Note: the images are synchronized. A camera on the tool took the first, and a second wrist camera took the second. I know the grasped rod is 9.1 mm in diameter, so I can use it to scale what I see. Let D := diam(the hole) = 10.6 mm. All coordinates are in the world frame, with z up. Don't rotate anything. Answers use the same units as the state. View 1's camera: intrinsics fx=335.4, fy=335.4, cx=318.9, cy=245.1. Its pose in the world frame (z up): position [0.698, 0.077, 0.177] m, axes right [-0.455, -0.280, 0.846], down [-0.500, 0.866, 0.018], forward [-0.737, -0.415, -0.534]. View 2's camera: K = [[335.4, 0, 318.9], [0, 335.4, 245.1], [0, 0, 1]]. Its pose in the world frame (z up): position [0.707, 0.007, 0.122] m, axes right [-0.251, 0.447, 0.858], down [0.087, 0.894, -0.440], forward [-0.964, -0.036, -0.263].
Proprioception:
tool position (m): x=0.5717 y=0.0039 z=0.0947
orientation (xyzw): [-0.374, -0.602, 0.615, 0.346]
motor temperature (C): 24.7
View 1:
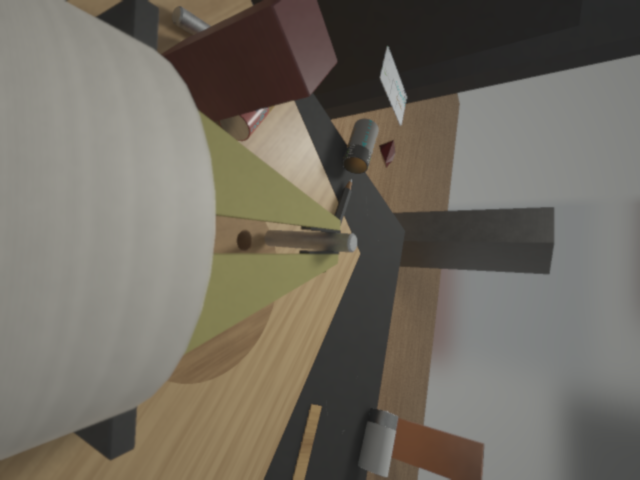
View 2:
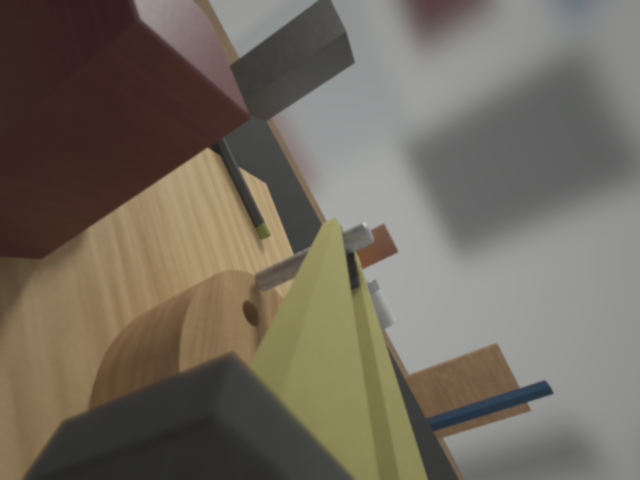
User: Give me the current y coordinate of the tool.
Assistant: 0.0039 m
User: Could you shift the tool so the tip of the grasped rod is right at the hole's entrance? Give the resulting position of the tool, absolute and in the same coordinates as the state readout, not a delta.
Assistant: x=0.5847 y=0.0135 z=0.0926
